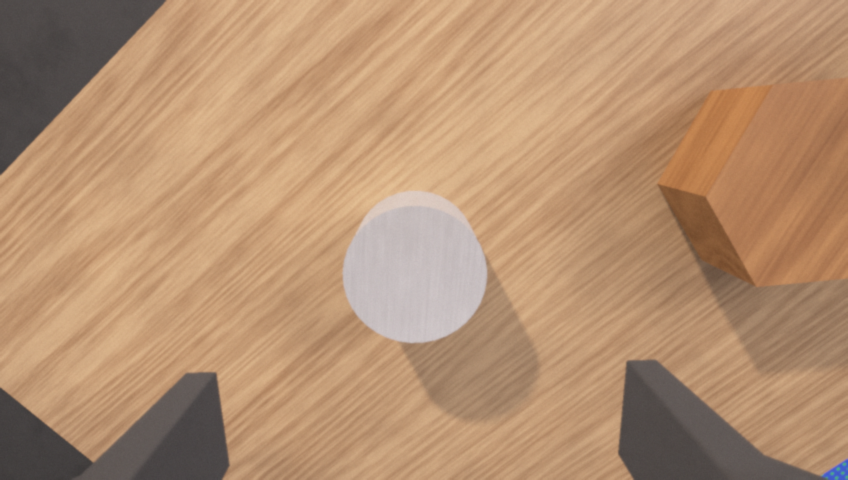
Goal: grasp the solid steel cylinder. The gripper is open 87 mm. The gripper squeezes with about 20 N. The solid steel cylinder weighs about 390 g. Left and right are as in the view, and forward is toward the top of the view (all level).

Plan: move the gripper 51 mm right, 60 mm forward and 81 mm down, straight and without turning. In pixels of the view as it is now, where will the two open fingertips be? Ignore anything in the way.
(442, 131) and (686, 125)

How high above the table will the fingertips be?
2 mm

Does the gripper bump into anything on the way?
Yes

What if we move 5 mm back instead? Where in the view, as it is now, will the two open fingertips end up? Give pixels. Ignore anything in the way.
(225, 440) and (619, 428)
